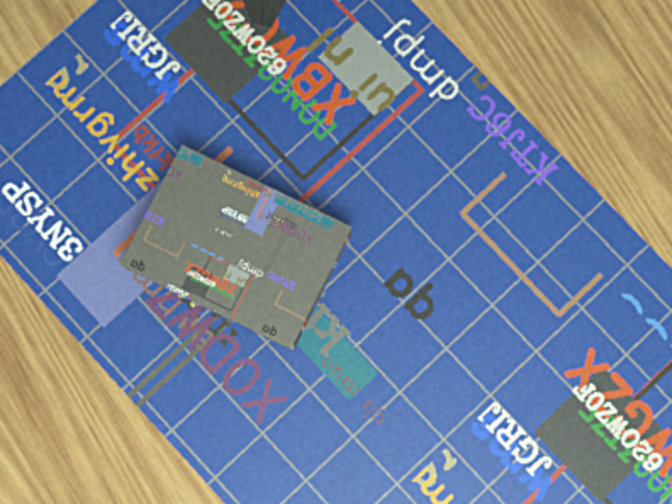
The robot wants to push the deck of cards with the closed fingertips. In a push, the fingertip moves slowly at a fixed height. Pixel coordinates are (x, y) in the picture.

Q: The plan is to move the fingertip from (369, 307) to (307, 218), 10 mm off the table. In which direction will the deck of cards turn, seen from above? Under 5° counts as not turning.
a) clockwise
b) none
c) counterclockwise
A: c
